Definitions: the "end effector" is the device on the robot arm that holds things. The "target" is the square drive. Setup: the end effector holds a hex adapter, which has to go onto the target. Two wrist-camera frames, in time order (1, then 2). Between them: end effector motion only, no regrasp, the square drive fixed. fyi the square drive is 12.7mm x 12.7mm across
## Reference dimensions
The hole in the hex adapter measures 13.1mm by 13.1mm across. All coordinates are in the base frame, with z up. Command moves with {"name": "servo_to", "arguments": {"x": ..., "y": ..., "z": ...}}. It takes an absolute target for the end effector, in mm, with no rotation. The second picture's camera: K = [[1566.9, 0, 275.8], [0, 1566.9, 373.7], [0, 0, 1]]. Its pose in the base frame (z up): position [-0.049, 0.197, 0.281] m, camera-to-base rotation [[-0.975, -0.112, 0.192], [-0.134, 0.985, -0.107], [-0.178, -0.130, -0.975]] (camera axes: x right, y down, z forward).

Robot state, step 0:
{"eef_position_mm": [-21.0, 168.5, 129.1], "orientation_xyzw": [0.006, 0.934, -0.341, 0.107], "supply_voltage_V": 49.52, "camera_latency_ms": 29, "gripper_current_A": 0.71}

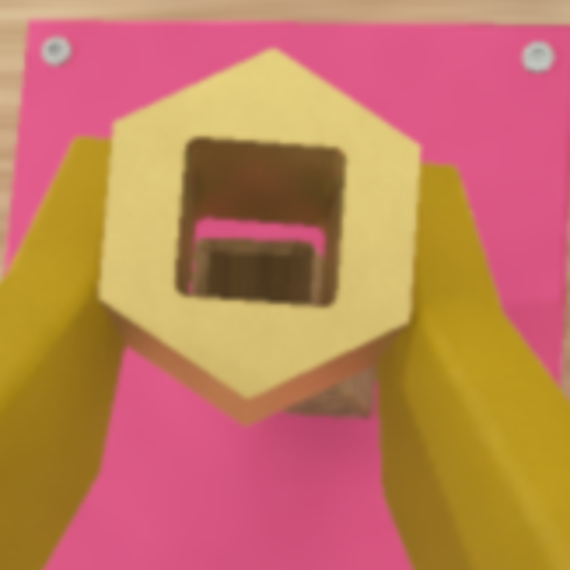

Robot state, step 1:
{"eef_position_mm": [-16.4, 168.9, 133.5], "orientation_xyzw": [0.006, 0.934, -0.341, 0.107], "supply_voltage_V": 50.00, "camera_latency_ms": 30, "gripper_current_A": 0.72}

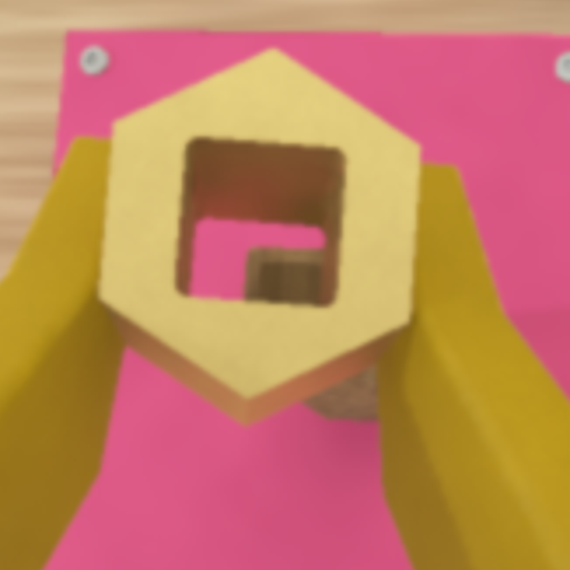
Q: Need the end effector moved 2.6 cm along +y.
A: {"name": "servo_to", "arguments": {"x": -16.4, "y": 194.9, "z": 133.5}}
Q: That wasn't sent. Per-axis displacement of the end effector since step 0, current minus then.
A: [4.6, 0.4, 4.4]
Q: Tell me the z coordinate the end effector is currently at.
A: 133.5 mm
